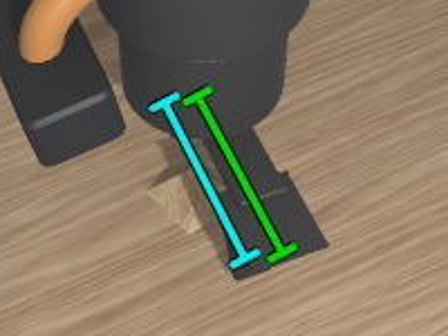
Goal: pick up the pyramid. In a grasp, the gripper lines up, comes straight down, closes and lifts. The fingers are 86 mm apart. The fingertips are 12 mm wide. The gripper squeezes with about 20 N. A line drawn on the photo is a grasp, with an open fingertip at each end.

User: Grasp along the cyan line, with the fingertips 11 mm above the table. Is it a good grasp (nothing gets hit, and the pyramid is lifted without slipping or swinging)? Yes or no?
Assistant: No
